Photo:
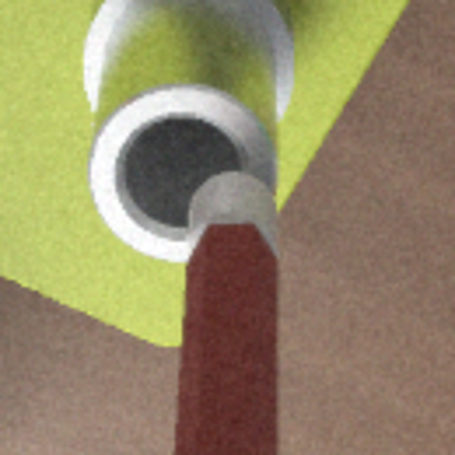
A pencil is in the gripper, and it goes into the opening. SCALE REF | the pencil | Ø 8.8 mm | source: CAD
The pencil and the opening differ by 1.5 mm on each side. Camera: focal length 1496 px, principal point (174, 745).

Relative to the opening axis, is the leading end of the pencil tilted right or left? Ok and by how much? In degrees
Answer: 1 degree right
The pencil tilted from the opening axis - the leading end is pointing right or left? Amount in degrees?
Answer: 1 degree right
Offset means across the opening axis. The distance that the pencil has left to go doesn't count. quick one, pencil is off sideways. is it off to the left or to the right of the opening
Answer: to the right
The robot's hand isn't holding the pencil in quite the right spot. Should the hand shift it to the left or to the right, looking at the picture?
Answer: It should shift it to the left.
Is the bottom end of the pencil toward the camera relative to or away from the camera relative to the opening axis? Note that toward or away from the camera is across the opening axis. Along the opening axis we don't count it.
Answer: away
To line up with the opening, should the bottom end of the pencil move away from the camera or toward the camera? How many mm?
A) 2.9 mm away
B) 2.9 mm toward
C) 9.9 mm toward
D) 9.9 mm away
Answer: B
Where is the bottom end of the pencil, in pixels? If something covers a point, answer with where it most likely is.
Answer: (233, 208)
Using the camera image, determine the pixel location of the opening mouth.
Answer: (183, 179)
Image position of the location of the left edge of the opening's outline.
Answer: (123, 177)
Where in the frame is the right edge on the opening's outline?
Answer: (242, 180)
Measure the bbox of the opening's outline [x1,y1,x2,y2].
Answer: [123, 121, 242, 233]
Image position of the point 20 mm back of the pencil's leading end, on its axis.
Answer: (230, 322)
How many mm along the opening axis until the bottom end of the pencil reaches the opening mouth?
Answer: 0.2 mm
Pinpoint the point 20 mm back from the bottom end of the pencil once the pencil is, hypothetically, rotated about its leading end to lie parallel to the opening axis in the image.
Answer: (232, 324)
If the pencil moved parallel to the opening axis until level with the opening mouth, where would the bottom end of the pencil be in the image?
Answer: (233, 207)
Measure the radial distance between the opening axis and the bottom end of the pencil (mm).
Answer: 5.9
